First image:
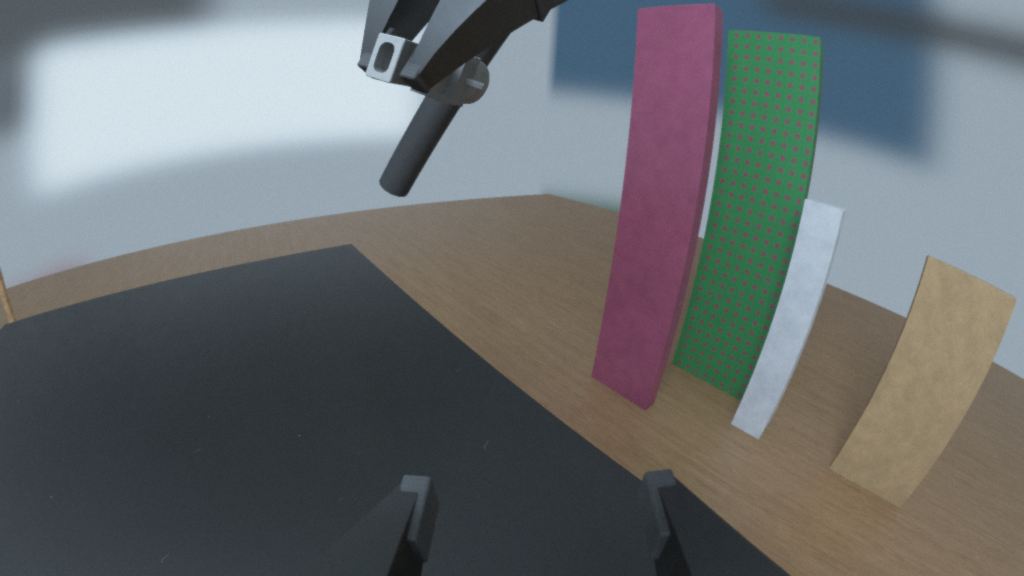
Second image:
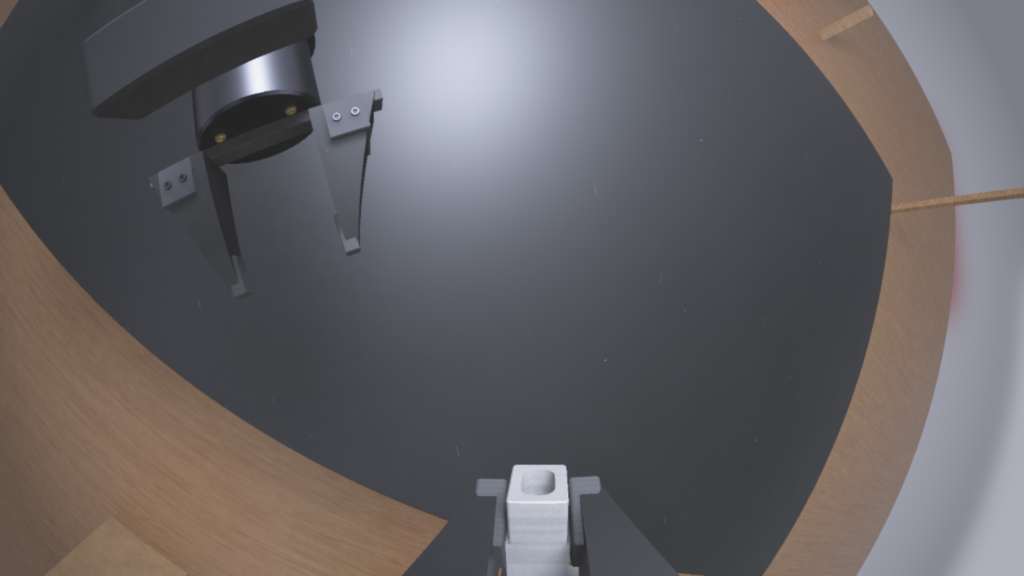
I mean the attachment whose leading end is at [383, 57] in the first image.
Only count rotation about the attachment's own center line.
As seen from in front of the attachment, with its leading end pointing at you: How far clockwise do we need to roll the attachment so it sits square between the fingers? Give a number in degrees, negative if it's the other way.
-2

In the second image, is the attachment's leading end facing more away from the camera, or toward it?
Toward
